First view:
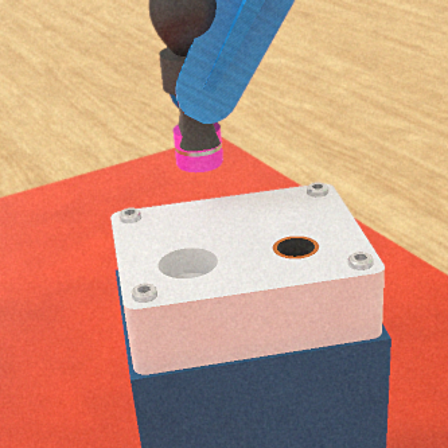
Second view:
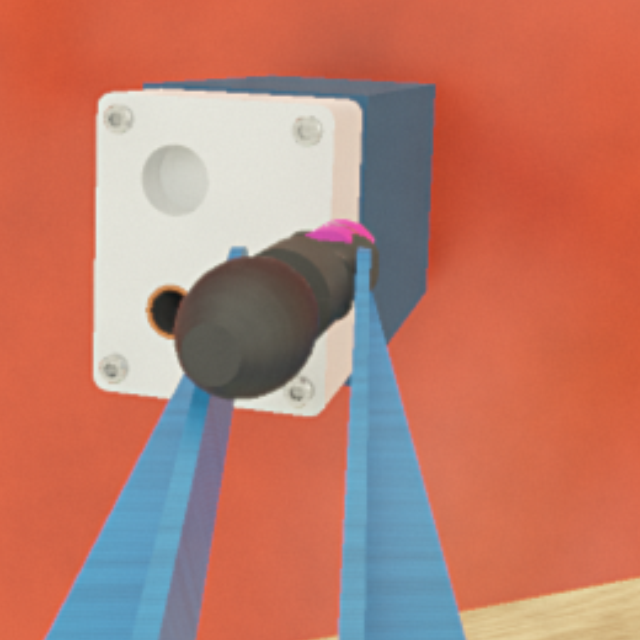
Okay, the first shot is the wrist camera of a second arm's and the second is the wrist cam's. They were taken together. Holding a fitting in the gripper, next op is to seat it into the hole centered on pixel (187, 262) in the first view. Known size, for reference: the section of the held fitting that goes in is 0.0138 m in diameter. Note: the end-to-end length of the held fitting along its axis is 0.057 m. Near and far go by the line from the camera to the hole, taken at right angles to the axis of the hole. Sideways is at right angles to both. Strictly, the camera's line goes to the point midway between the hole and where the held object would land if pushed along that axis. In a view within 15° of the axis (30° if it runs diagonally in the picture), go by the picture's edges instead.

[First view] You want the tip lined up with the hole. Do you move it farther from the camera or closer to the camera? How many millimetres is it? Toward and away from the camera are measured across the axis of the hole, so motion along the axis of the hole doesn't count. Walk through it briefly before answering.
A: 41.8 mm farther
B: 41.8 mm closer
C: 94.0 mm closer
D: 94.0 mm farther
The first view: tip at (199, 163), hole at (187, 262)
The second view: tip at (343, 252), hole at (174, 180)
Let g be the gap along the axis, d the offset away from the first view's camera, and s the offset to the right in the first view
s ≈ 6.0 mm
In the first view it looks 28.8 mm out along the axis: 0.87 g + 0.5 d - 0.01 s = 28.8
In the second view it looks -26.3 mm out along the axis: 0.5 g - 0.79 d + 0.36 s = -26.3
Solving: g = 9.1 mm, d = 41.8 mm
Answer: B

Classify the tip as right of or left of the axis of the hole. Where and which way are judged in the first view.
right
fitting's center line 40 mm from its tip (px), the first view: (187, 25)
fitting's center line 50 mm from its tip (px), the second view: (232, 338)
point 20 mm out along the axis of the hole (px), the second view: (122, 195)
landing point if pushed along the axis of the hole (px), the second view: (357, 242)
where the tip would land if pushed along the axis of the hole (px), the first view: (202, 191)

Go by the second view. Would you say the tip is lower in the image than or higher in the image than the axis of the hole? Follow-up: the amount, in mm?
lower, 28.0 mm

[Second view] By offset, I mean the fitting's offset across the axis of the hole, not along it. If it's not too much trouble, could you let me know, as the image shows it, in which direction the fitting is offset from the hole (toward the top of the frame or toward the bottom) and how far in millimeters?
Toward the bottom of the frame, 28.0 mm
